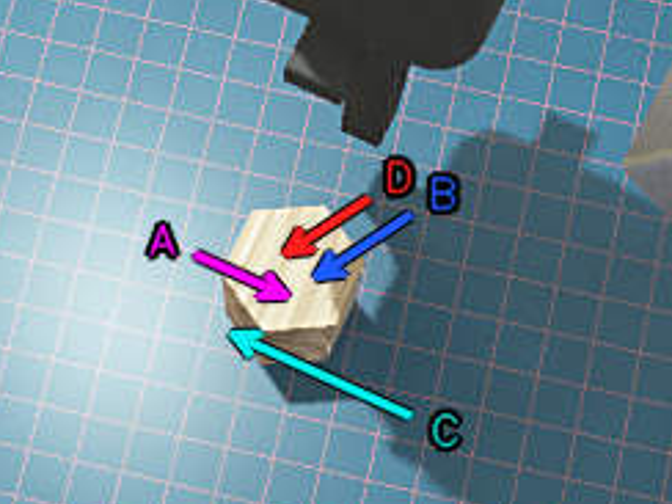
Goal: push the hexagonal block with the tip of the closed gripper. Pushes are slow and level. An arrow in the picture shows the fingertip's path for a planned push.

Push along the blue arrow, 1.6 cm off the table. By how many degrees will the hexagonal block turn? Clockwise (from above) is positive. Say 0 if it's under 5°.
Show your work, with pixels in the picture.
The push goes from (408, 215) to (318, 276).
In the picture, it goes mostly left.
The center of mass is at (291, 289). Projected to the push's height, it's at (290, 293).
The push's line passes through the center of mass.
Pushing left, through the center of mass, slides it with almost no turn.
Answer: 0
